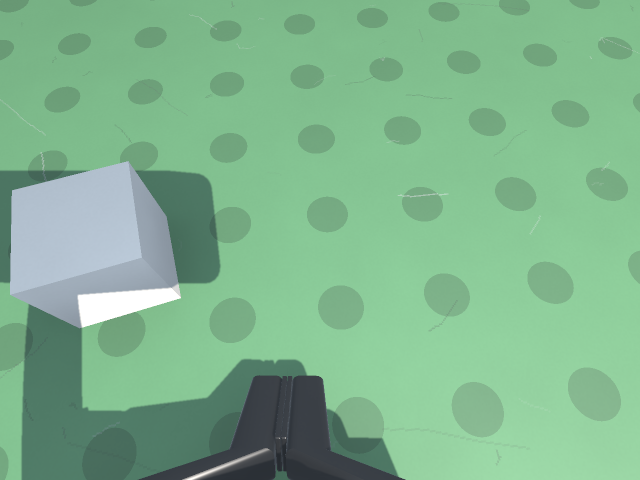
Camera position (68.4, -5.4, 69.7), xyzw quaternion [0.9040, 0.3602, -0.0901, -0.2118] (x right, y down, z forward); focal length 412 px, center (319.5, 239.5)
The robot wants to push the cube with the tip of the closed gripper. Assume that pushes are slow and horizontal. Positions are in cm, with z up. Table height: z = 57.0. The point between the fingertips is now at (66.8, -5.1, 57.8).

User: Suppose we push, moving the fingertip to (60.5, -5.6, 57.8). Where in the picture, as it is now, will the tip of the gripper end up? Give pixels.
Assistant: (138, 258)

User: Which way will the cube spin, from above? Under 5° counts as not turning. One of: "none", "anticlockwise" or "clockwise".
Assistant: anticlockwise

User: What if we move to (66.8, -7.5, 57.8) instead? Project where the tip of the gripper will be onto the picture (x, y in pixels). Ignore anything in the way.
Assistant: (219, 465)
